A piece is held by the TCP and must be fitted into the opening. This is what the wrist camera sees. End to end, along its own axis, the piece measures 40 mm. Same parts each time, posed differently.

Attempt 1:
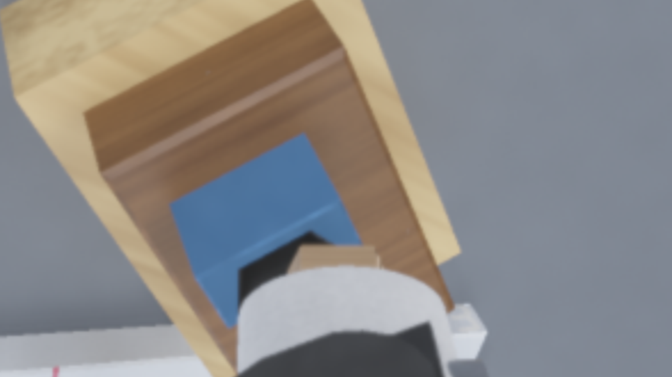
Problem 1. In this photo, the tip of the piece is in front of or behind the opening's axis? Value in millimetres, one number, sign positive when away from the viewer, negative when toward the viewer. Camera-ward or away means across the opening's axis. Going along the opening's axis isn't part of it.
-0.2
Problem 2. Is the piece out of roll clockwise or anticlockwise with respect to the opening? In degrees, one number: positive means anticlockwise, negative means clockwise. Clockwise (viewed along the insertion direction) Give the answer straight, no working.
-23.1
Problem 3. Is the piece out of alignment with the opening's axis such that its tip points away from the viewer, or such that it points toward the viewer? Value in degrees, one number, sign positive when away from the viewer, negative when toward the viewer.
17.5
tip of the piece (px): [336, 264]
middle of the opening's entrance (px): [284, 266]
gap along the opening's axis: 3.4 mm

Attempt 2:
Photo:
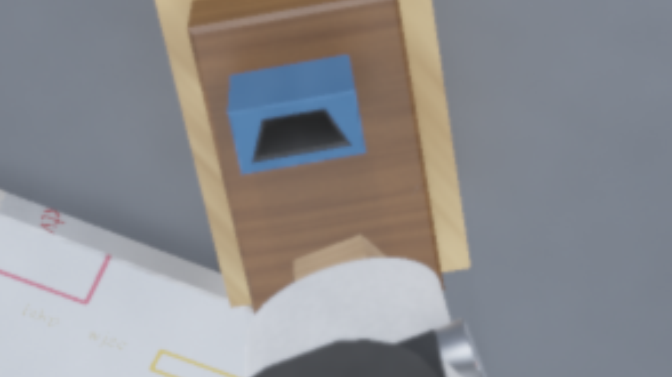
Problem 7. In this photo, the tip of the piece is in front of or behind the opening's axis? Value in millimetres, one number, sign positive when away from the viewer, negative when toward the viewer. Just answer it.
-1.5
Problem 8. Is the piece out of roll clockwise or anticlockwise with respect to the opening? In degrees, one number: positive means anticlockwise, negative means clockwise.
12.3
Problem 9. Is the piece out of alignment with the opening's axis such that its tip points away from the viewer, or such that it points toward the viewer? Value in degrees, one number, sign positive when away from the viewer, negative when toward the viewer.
1.8
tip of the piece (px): [336, 264]
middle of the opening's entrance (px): [297, 134]
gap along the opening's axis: 35.0 mm

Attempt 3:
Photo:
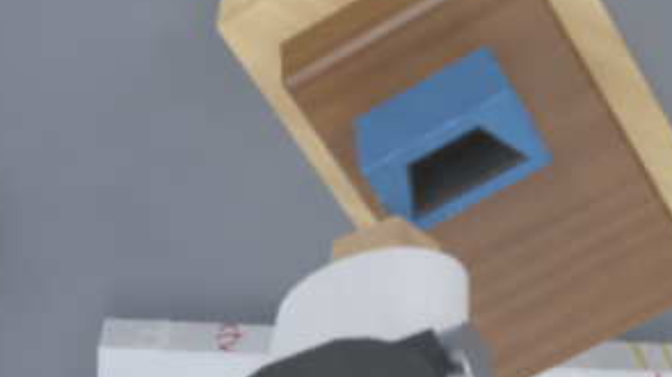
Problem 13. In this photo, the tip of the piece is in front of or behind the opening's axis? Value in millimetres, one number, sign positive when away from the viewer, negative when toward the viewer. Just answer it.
6.7
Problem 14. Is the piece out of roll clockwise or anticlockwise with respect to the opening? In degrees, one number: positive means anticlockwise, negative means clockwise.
-1.1
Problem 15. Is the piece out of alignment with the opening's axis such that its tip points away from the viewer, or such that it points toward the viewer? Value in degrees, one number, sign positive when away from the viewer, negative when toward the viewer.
-3.6
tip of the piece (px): [377, 243]
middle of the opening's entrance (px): [457, 167]
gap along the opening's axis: 1.4 mm

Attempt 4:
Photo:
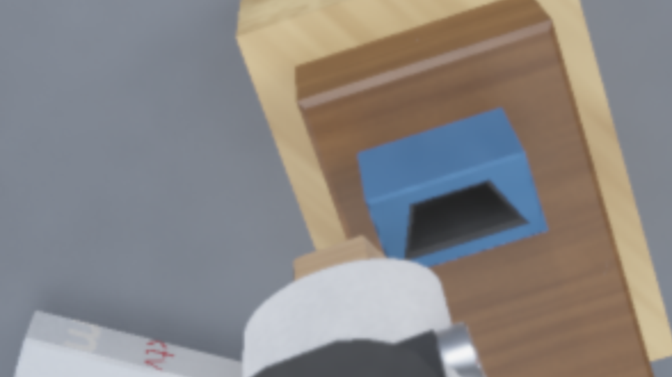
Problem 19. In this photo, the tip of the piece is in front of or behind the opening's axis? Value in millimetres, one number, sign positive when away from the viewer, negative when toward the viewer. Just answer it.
2.8
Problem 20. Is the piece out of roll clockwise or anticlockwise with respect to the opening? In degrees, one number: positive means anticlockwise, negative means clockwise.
2.0
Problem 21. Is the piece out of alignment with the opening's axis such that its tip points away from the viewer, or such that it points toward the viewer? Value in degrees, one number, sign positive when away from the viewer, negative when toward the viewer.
-2.6
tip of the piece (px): [336, 264]
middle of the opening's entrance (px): [458, 217]
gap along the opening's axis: 0.3 mm

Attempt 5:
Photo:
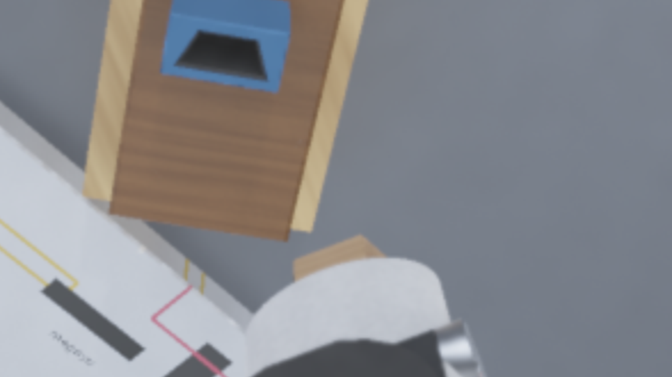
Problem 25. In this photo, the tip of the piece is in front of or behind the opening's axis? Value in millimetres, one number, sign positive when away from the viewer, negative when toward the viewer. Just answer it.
4.1
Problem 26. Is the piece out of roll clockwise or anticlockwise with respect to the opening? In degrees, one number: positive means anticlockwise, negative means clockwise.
33.9
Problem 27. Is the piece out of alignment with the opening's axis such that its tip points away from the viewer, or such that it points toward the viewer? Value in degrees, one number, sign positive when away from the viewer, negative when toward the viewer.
3.4
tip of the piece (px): [336, 264]
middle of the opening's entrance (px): [224, 54]
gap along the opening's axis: 48.1 mm
